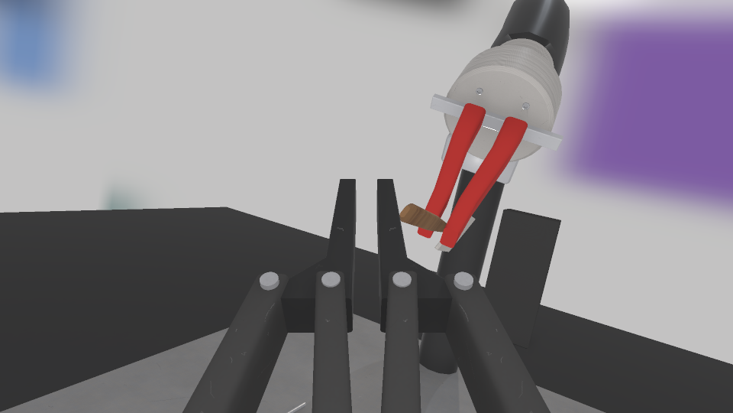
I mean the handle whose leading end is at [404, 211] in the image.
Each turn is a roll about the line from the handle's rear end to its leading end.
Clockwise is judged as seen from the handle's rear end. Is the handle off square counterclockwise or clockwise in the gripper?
counterclockwise

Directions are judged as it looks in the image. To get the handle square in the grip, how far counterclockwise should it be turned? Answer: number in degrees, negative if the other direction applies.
16
